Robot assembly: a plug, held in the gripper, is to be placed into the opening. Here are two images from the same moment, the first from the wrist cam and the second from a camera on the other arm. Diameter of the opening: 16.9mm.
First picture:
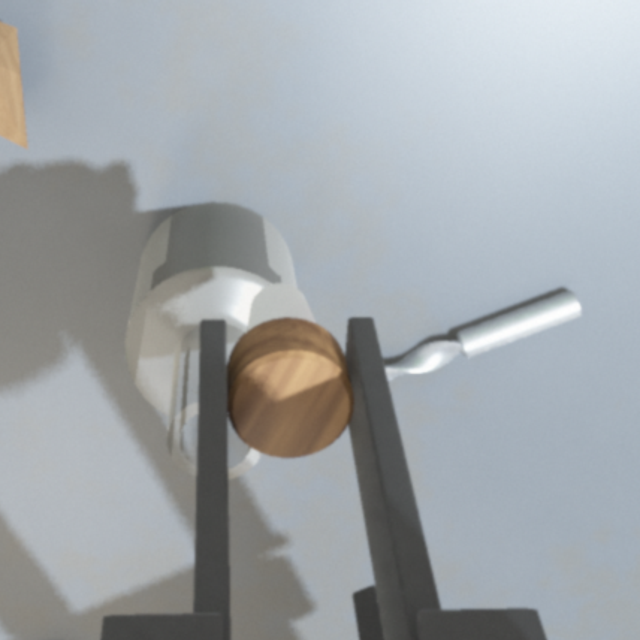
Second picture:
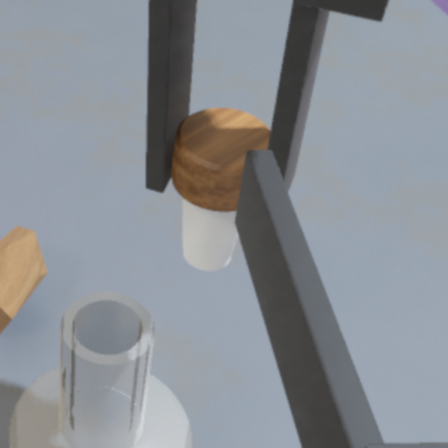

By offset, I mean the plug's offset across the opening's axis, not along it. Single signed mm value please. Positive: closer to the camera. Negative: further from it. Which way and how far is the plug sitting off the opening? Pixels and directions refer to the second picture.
-28.7
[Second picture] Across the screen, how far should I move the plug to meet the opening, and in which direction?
22.1 mm to the left
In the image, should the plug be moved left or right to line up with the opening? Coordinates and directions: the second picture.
Left
